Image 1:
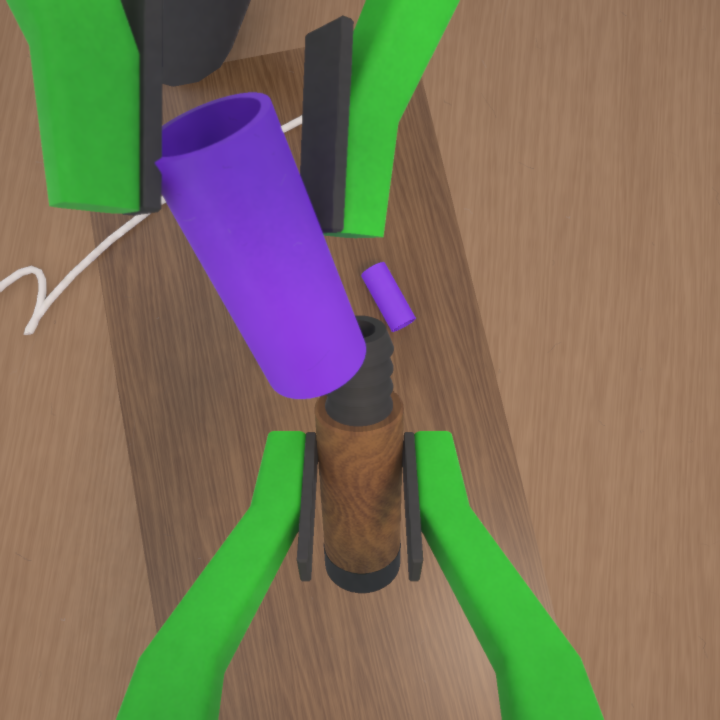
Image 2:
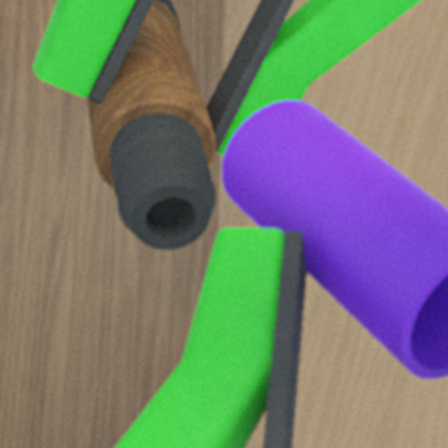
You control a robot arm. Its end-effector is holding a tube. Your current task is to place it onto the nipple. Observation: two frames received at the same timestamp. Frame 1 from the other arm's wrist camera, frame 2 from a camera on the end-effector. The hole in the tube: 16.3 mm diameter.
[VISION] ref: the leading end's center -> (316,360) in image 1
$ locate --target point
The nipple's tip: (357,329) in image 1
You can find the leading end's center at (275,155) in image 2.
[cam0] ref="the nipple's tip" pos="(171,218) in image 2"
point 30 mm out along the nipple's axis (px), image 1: (354,190)
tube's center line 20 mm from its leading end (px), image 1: (276,275)
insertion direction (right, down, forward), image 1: [0.02, 0.84, 0.54]
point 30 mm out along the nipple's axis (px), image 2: (199,341)
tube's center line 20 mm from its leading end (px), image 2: (347,217)
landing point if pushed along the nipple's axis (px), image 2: (270,142)
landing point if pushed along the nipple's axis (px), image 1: (318,378)
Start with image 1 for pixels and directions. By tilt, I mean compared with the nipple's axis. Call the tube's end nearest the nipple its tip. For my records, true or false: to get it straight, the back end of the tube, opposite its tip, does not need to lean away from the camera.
False
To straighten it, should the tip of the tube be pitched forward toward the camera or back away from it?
The tip should be pitched forward toward the camera.
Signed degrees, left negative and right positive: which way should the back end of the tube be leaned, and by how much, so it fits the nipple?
+16.0°
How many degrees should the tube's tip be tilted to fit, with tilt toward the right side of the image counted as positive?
-16.0°
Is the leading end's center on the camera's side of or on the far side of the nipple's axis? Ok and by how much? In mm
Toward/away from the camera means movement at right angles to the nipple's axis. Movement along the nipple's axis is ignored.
18.2 mm to the camera's side
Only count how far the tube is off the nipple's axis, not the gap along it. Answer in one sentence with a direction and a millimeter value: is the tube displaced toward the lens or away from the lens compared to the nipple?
It is displaced 18.2 mm toward the lens.
